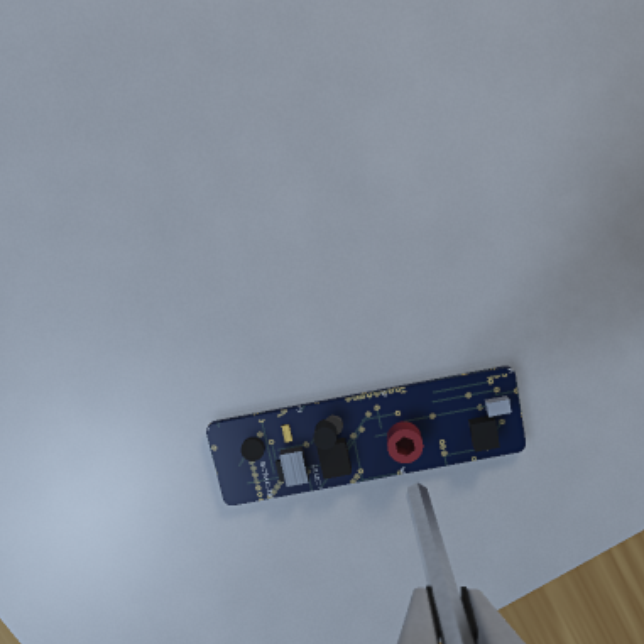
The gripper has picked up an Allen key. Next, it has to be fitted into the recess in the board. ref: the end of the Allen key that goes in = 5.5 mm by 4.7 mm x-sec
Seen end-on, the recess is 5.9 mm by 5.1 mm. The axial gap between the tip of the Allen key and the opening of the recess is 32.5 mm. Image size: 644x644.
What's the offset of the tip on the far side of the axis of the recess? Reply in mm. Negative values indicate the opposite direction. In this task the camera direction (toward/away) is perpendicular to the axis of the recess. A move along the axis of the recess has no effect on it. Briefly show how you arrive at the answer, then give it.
Tip at [416, 492], recess at [405, 446]
Gap along the axis ≈ 32.5 mm
Pushed straight in, it lands at [408, 447]
Its miss has a component of 1.9 px farther from the camera
Scale that way ≈ 3.38 px/mm
Offset = 1.9 / 3.38 = 0.6 mm
Final answer: 0.6
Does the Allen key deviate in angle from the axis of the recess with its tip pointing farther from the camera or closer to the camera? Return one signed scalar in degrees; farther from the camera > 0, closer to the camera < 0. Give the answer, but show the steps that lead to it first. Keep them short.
If it were straight, the Allen key would be seen about 23° from end-on
It's seen about 27° from end-on
Its rear end leans 27 - 23 = 4° farther from the camera, so its tip points closer to the camera
Final answer: -4
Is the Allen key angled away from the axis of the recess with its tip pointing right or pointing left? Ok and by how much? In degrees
left, 2°
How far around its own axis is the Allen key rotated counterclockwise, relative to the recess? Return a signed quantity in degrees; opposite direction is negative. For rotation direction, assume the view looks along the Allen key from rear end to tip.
-13
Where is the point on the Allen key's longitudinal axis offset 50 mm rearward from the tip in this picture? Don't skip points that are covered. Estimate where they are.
[450, 617]
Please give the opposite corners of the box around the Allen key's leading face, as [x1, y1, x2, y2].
[406, 482, 426, 502]
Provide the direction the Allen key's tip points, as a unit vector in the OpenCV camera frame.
[-0.06, -0.29, 0.96]
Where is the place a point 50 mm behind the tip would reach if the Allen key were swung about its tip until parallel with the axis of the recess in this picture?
[437, 602]
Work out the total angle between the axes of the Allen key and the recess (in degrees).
4°
